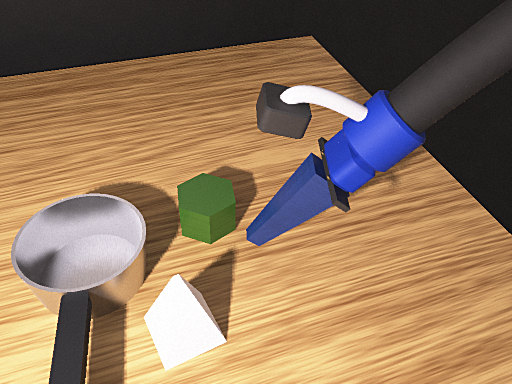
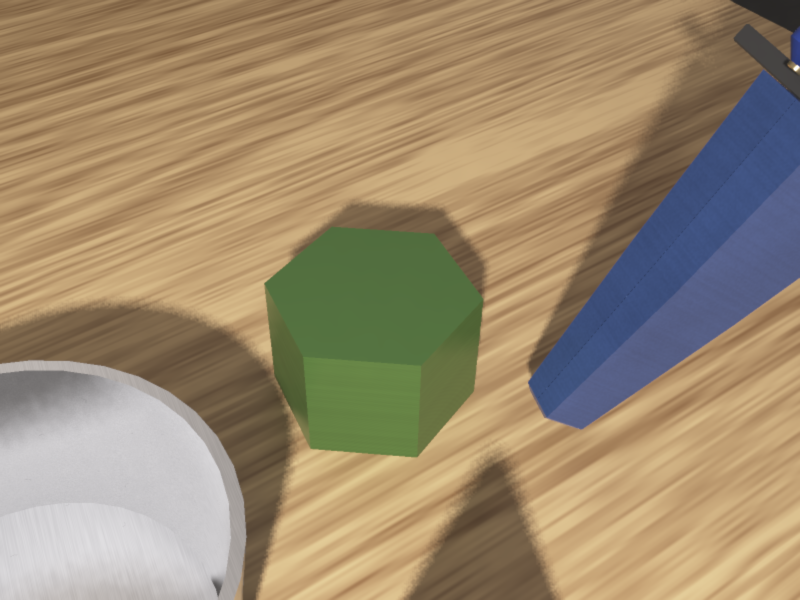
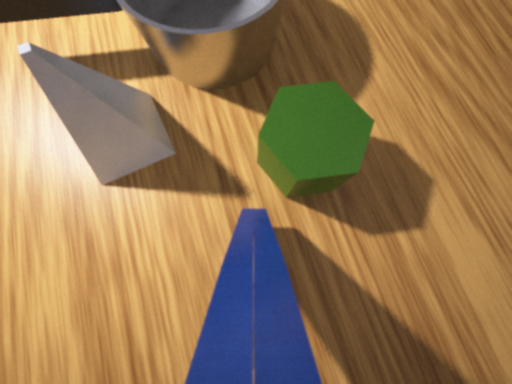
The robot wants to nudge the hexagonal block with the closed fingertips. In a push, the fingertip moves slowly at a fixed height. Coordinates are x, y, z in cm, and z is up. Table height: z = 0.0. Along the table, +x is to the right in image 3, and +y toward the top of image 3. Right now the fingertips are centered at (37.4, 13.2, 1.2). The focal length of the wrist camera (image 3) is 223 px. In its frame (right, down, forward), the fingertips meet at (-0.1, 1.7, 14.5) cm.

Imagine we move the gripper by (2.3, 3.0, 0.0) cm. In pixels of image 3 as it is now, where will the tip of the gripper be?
(287, 175)

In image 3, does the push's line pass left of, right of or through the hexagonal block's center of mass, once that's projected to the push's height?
Through it

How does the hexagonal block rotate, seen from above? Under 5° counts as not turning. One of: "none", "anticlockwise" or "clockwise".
none

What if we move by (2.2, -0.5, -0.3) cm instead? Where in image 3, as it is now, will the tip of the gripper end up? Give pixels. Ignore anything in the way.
(286, 227)

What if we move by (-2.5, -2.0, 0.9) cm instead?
(211, 251)
